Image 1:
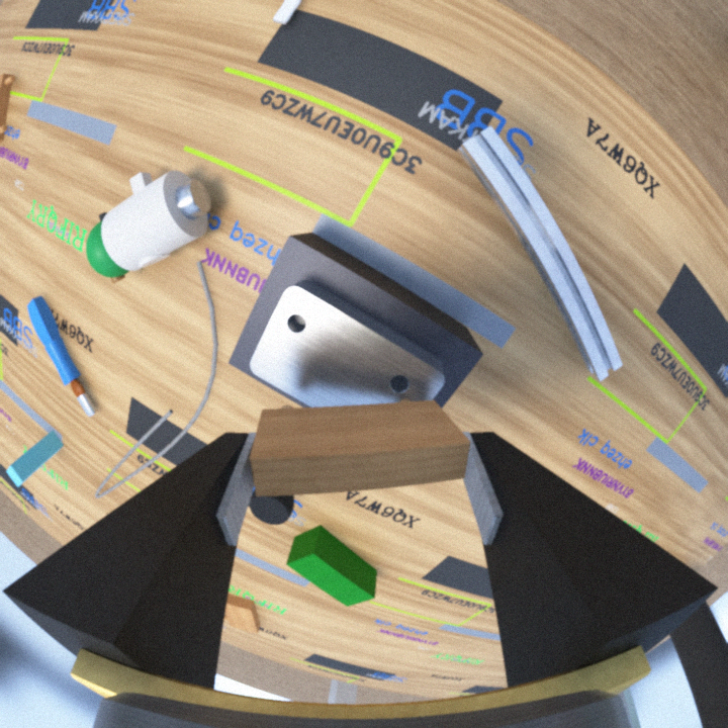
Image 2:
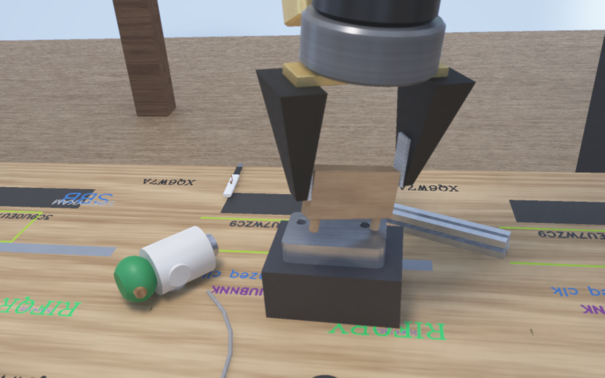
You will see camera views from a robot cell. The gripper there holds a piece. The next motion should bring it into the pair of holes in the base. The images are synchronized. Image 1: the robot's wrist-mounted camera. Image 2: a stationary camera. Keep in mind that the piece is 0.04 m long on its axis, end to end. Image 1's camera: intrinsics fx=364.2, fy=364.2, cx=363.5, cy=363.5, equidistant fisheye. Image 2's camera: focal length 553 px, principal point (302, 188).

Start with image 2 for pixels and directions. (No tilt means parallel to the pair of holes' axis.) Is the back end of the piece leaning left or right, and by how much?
Right, 10°
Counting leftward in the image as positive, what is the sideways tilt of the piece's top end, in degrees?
-10°
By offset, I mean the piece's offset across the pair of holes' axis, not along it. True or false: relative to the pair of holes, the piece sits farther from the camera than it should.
False
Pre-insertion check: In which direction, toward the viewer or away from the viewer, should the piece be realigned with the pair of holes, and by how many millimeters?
Away from the viewer, 17 mm
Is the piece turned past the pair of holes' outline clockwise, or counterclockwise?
counterclockwise
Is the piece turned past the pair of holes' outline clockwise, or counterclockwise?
counterclockwise
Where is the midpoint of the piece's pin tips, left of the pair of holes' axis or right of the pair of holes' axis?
Right
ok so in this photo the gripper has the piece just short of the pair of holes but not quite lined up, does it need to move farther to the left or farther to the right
farther to the left
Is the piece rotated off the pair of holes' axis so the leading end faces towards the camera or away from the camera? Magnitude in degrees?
Towards, 11°
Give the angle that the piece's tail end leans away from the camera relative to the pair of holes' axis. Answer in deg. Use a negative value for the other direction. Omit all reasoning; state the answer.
11
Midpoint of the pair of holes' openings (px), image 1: (348, 354)
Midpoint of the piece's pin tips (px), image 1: (346, 409)
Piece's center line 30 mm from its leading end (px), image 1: (359, 452)
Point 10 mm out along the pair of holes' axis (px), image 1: (344, 365)
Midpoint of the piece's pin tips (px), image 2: (344, 230)
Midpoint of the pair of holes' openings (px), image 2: (332, 223)
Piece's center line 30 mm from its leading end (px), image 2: (352, 183)
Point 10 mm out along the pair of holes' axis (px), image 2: (332, 209)
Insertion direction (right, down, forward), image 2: [0.05, 0.87, 0.49]
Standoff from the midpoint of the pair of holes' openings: 6 mm
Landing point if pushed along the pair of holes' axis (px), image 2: (344, 238)
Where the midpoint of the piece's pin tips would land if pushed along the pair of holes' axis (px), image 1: (348, 401)
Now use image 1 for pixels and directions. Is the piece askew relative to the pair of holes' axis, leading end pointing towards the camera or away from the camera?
Away
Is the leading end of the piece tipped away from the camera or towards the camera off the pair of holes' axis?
Away
